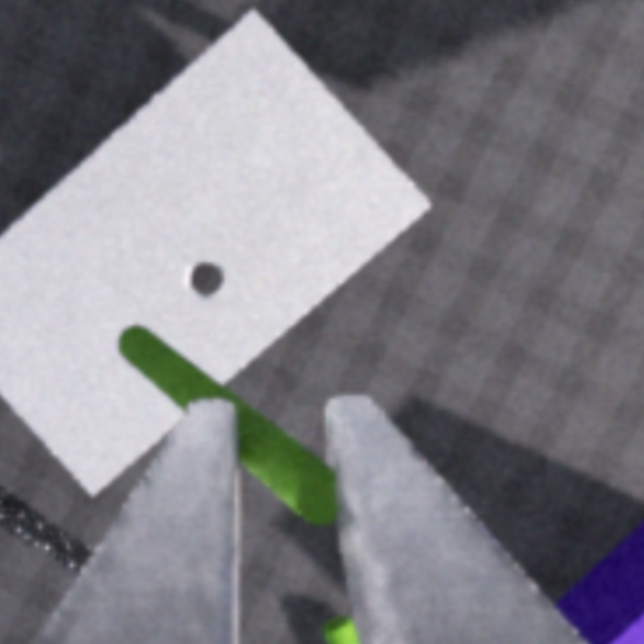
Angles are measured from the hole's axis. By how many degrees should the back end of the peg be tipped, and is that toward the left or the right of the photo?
19°, toward the left.

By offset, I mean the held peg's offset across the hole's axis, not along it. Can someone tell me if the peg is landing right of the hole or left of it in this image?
It's landing left of it.

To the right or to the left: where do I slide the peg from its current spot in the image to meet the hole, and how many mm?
To the right, 9 mm

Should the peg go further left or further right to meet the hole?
right

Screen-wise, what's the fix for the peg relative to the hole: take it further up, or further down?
Take it further up on the screen.
